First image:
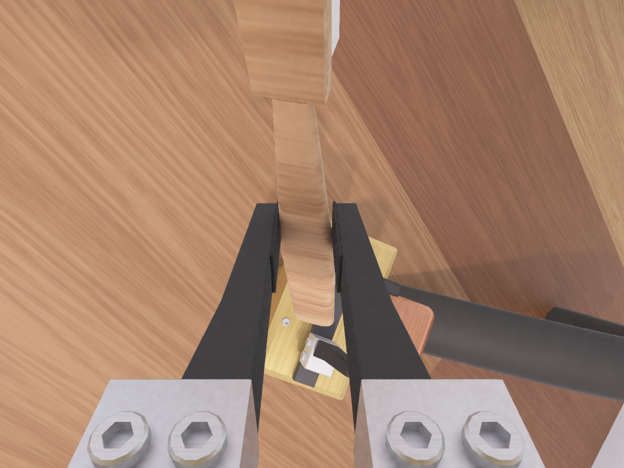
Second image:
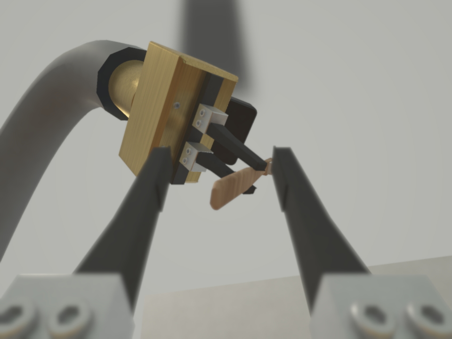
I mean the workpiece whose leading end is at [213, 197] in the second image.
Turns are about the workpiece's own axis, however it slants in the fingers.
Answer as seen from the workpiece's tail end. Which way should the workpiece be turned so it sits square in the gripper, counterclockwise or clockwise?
counterclockwise
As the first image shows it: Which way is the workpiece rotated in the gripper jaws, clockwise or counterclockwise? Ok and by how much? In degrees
16 degrees clockwise
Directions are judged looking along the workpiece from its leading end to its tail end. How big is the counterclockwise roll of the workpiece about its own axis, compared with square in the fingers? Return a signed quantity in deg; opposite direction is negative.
16
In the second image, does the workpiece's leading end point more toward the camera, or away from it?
toward
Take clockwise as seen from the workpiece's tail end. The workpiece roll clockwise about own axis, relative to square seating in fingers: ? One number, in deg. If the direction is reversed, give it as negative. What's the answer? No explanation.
16
